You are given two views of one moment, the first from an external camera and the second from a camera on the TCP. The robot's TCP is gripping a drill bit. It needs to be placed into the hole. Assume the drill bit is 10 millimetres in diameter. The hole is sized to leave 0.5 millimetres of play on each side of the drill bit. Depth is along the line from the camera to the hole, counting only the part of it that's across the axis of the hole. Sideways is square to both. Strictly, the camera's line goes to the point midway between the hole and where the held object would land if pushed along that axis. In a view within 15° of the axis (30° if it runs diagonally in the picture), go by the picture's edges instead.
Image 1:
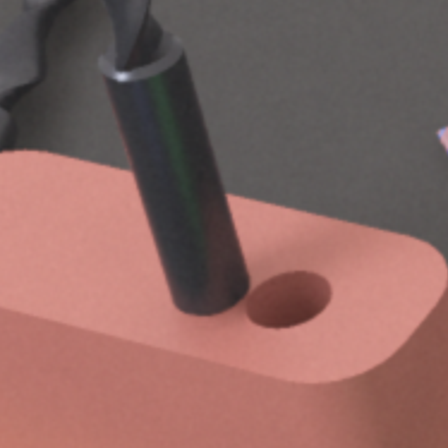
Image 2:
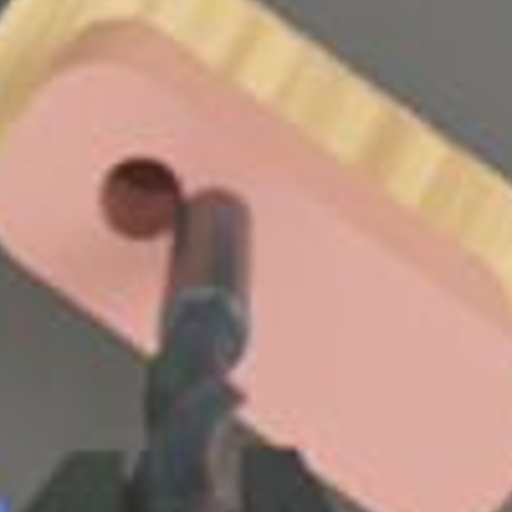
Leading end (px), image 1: [213, 295]
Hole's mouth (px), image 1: [288, 299]
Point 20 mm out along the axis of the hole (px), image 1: [254, 177]
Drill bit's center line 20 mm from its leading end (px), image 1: [176, 173]
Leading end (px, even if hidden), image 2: [214, 223]
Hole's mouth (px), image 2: [141, 198]
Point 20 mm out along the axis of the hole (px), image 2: [128, 248]
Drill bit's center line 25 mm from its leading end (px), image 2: [207, 290]
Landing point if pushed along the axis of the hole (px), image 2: [214, 221]
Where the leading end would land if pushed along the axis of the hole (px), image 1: [214, 299]
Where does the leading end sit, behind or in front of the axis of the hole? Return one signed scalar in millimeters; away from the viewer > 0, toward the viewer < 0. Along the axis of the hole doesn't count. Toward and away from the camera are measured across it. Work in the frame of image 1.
4
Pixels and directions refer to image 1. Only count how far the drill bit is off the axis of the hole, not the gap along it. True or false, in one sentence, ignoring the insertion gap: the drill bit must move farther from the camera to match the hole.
False, it must not move farther from the camera.
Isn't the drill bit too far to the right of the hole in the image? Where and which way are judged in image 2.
Yes
